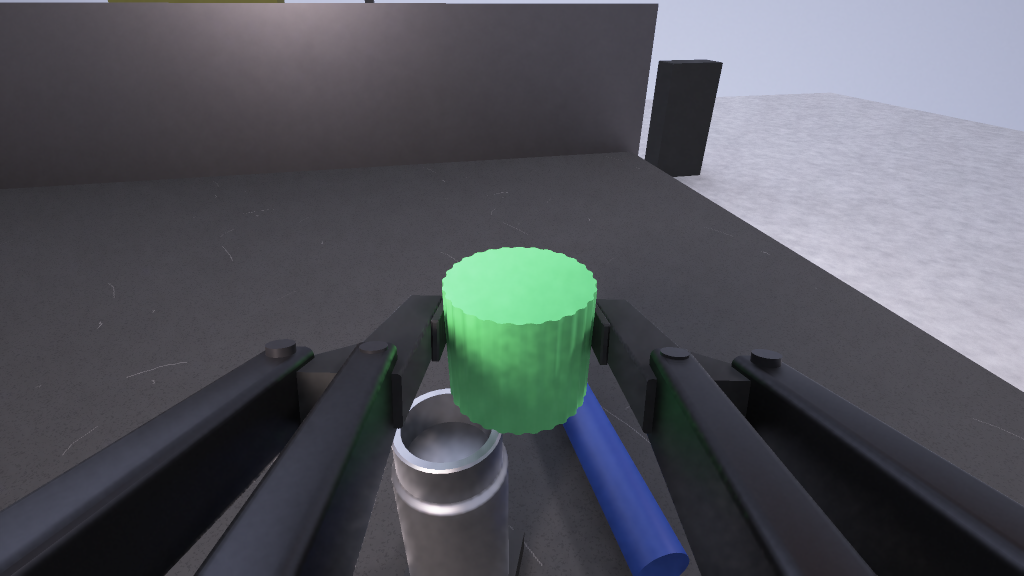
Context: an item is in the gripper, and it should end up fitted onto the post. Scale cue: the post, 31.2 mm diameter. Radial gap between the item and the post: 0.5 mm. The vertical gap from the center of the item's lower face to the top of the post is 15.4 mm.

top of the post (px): (446, 425)
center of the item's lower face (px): (518, 382)
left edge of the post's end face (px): (392, 428)
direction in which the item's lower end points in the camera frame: [0.00, 0.86, 0.51]
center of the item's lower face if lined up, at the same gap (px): (442, 383)
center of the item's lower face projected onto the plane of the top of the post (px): (517, 424)
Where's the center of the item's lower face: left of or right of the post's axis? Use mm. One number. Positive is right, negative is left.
19.9
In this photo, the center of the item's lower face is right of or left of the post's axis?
right
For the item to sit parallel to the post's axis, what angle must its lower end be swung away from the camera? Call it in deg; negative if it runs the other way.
0.0
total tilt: 0.0 deg
